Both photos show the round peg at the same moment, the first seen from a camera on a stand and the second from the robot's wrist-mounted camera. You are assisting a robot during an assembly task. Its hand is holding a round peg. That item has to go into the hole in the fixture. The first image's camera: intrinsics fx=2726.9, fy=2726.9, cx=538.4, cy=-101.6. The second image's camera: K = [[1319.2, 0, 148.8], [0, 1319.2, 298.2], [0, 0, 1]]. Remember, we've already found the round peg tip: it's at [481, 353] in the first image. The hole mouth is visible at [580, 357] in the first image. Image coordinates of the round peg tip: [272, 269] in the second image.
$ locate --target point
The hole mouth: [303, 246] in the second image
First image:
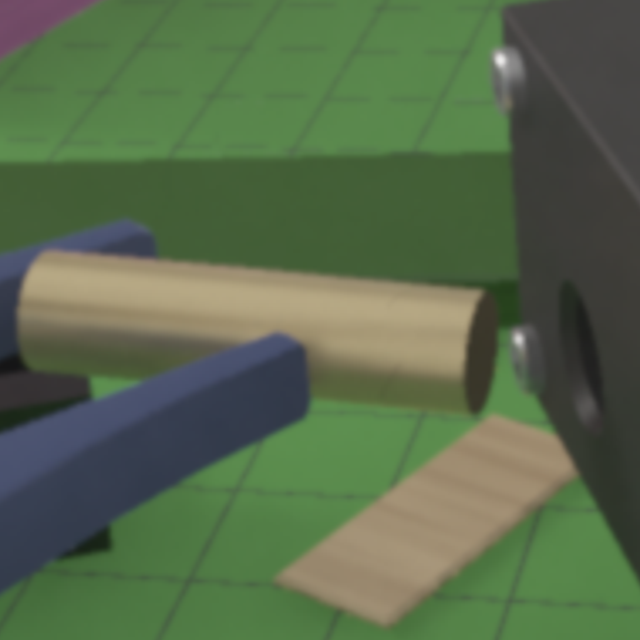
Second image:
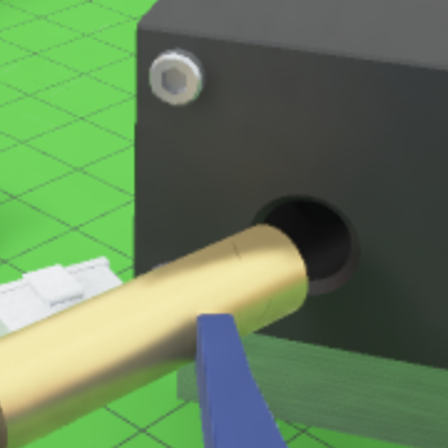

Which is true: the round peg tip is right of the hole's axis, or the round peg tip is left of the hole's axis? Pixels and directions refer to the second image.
Left

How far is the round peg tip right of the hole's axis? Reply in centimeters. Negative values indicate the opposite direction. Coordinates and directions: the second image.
-0.2

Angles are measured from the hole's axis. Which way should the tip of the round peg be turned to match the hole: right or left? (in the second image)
Left
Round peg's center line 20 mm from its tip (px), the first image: [271, 332]
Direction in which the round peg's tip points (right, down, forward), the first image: [0.96, 0.05, -0.26]
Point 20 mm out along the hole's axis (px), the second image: [266, 332]
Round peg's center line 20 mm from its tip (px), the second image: [145, 329]
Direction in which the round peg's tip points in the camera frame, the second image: [0.75, -0.34, 0.57]
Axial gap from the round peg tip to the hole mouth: 0.9 cm
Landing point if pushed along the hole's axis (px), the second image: [288, 235]
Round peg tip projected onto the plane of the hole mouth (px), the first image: [573, 335]
